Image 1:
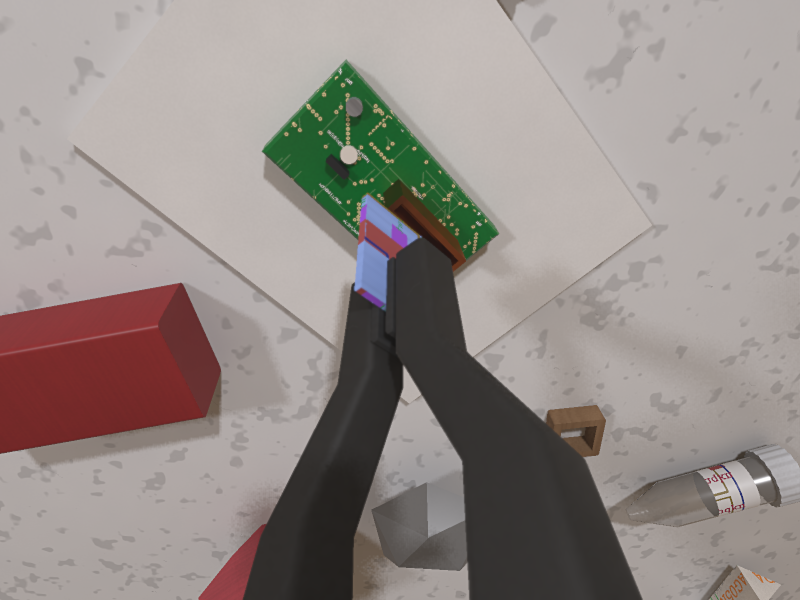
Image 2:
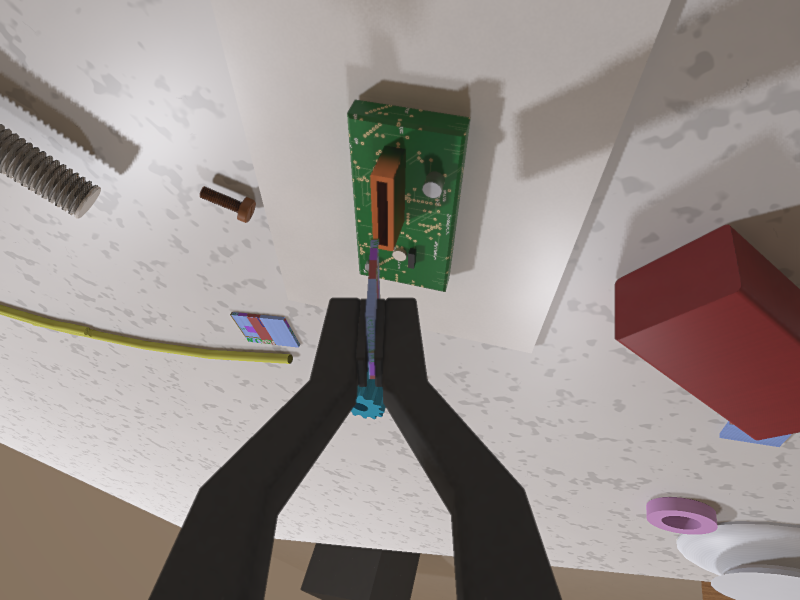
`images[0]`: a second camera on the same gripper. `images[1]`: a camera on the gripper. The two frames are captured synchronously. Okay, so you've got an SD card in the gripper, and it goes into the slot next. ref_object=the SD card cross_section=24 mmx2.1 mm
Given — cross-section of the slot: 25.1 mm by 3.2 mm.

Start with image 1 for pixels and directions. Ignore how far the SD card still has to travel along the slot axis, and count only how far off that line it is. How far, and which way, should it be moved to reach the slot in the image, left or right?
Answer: 6.7 mm right
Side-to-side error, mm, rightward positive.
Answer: -6.7 mm
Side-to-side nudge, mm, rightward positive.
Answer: 6.7 mm
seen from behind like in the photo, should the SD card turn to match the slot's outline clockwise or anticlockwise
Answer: clockwise
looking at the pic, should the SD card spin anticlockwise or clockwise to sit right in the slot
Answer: clockwise
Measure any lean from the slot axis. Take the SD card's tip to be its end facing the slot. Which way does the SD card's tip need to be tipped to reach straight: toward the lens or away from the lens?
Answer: Away from the lens, by 15°.
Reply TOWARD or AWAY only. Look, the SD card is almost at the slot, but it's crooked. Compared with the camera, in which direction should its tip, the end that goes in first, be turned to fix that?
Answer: AWAY
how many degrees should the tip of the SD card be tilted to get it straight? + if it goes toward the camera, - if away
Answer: -15°
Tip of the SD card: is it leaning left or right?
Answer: Right.
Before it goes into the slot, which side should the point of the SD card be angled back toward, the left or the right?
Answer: It should be angled back toward the left.
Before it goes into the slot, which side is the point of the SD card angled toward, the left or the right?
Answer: It's angled toward the right.
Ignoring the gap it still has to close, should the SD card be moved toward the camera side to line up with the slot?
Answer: No
